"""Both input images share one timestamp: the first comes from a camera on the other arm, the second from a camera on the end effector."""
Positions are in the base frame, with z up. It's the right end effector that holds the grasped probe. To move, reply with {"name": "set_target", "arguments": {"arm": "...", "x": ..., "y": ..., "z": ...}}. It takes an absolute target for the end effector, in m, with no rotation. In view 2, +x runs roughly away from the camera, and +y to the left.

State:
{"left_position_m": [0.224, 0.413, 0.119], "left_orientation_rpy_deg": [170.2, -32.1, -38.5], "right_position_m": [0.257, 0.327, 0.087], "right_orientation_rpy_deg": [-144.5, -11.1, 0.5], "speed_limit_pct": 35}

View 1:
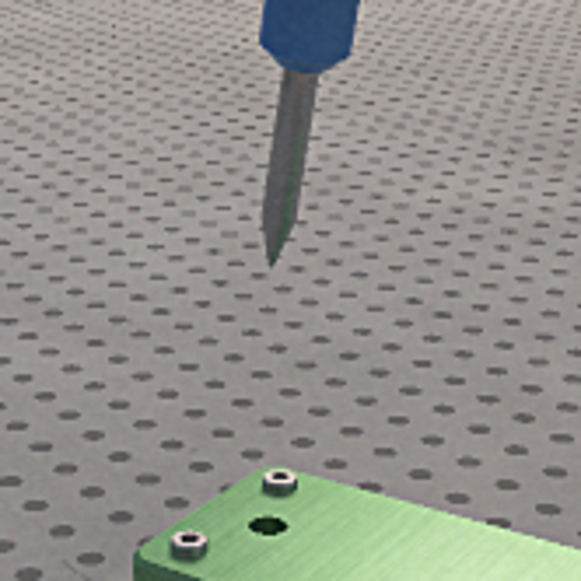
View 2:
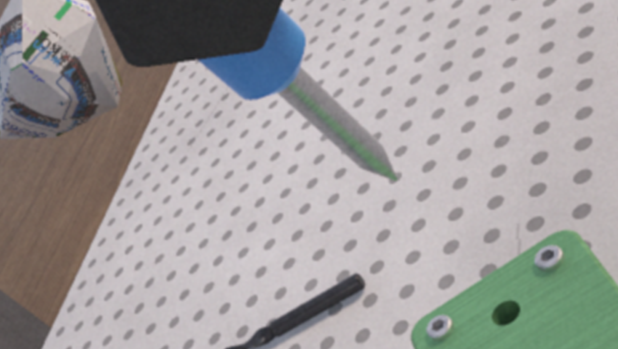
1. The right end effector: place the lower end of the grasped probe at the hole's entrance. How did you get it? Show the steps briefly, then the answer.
Now at [0.257, 0.327, 0.087]
Move by [0.000, 0.000, -0.031]
x: 0.257 + 0.000 = 0.257
y: 0.327 + 0.000 = 0.327
z: 0.087 - 0.031 = 0.056
Final answer: {"name": "set_target", "arguments": {"arm": "right", "x": 0.257, "y": 0.327, "z": 0.056}}
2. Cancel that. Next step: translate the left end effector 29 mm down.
{"name": "set_target", "arguments": {"arm": "left", "x": 0.224, "y": 0.413, "z": 0.090}}
